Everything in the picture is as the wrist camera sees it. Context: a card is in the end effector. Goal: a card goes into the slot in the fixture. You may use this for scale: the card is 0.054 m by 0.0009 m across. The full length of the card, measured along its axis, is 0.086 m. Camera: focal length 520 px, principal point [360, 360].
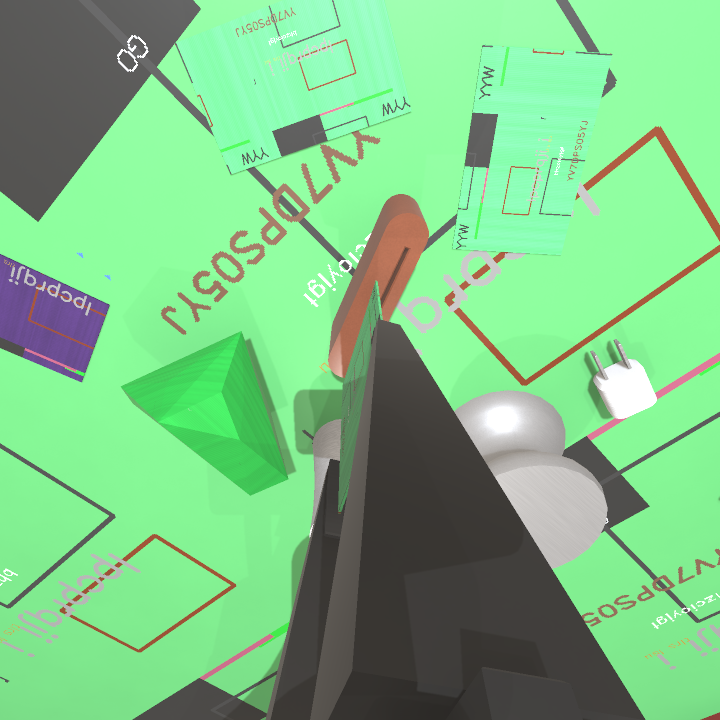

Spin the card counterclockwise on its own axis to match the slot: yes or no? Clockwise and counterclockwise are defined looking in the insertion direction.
no

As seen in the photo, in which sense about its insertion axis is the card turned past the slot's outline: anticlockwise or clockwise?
anticlockwise

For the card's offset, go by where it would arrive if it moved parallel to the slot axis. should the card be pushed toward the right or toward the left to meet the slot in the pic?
toward the right

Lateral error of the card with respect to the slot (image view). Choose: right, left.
Left

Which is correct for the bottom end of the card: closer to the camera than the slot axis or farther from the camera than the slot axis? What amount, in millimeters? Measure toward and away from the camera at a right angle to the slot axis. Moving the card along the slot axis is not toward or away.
14.3 mm farther

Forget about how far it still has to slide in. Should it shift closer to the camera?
Yes

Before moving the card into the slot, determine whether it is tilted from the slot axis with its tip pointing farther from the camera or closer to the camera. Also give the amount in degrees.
2 degrees farther
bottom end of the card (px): [359, 335]
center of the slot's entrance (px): [380, 304]
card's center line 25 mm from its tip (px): [359, 360]
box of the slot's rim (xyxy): [356, 249, 408, 353]
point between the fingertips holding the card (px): [359, 401]
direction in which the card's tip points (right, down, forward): [-0.01, -0.45, 0.89]
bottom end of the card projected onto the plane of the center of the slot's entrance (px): [359, 334]
